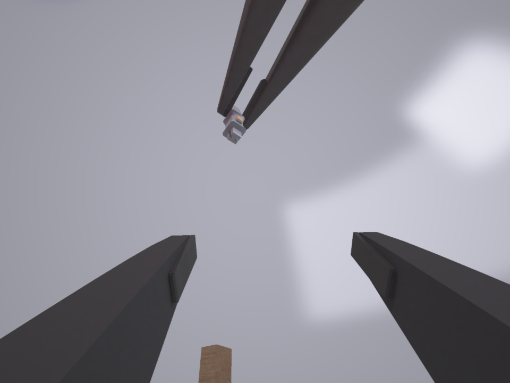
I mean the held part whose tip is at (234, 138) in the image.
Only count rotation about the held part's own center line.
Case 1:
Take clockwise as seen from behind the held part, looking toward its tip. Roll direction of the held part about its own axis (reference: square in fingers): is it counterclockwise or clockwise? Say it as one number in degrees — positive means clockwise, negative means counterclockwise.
0
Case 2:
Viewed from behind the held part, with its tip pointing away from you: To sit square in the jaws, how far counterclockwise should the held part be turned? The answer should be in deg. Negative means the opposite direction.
0
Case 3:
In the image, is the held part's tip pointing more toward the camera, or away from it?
toward
